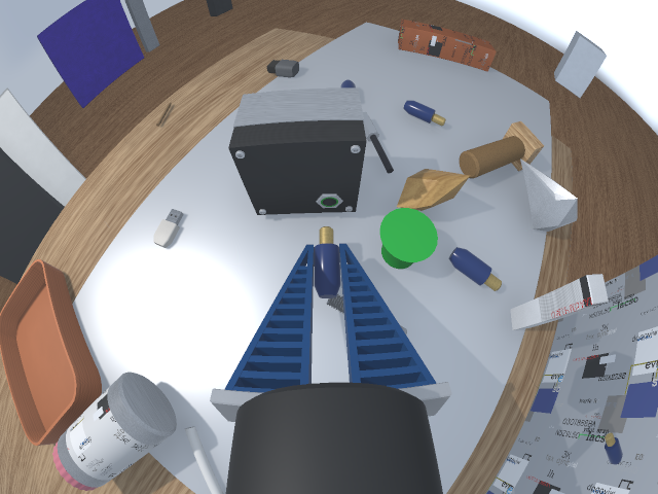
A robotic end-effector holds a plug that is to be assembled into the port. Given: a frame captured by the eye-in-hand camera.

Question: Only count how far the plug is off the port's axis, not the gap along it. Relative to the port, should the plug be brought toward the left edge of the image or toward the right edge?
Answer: It should be brought toward the right edge.

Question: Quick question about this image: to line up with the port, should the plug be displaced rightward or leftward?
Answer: It should be displaced rightward.

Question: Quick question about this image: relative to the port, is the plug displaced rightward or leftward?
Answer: It's displaced leftward.
